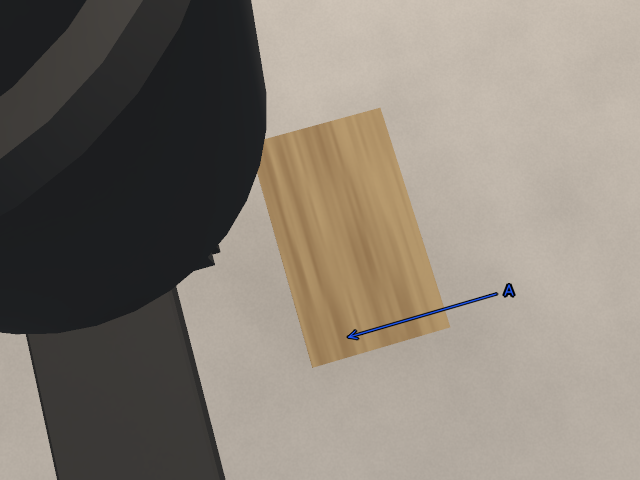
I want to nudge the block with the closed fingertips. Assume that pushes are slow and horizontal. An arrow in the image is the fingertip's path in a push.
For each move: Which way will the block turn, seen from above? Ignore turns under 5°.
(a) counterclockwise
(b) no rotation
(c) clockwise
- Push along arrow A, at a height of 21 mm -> c
